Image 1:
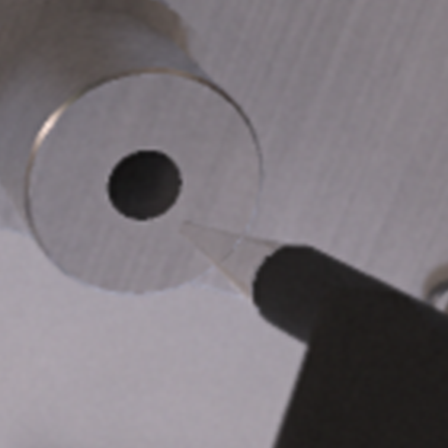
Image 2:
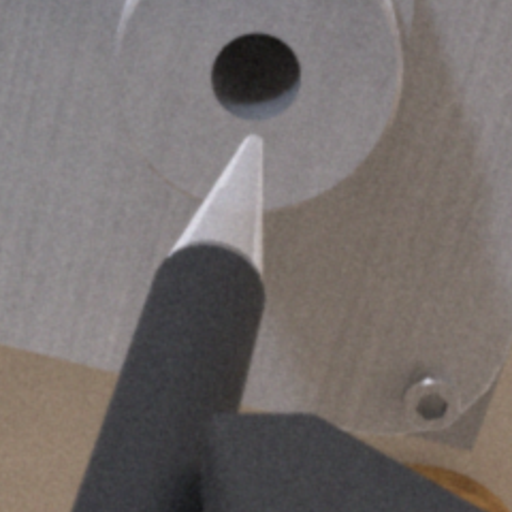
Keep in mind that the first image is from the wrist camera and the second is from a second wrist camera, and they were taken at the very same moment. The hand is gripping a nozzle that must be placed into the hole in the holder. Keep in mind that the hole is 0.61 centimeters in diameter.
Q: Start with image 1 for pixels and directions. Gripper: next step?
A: Tilt the nozzle's rear end 7° to the left and 7° toward the bottom of the picture, pivoting on its tip. Move the nozzle 1 mm toward the bottom of the picture. Then guide it straight in.
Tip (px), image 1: (186, 228)
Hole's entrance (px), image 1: (144, 185)
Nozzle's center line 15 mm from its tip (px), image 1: (269, 273)
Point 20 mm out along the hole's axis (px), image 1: (212, 268)
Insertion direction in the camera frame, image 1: [-0.03, -0.31, 0.95]
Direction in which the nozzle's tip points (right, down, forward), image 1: [-0.15, -0.20, 0.97]
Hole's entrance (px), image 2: (256, 77)
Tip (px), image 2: (253, 142)
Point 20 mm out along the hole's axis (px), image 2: (253, 175)
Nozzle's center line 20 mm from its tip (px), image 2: (205, 303)
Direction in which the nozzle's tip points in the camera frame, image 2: [0.20, -0.56, 0.81]
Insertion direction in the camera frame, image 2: [0.09, -0.46, 0.88]
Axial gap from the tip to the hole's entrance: 12 mm
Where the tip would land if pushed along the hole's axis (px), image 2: (255, 85)
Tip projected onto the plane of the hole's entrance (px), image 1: (145, 179)
